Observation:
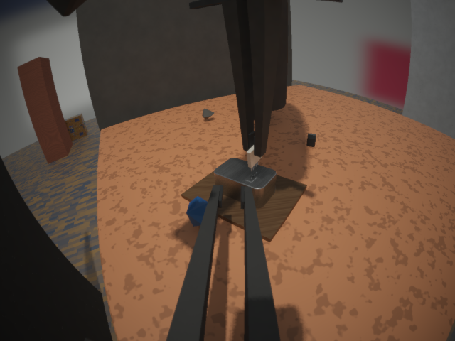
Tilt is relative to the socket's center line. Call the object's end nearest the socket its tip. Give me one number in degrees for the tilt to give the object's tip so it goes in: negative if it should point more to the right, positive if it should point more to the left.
+4°
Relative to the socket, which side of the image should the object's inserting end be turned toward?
Left
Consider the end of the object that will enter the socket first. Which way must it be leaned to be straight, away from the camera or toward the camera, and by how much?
Toward the camera, 15°
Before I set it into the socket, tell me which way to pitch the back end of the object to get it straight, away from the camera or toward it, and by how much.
Away from the camera by 15°
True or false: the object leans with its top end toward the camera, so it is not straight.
True
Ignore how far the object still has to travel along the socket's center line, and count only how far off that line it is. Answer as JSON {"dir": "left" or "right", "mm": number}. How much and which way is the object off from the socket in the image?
{"dir": "right", "mm": 1.6}
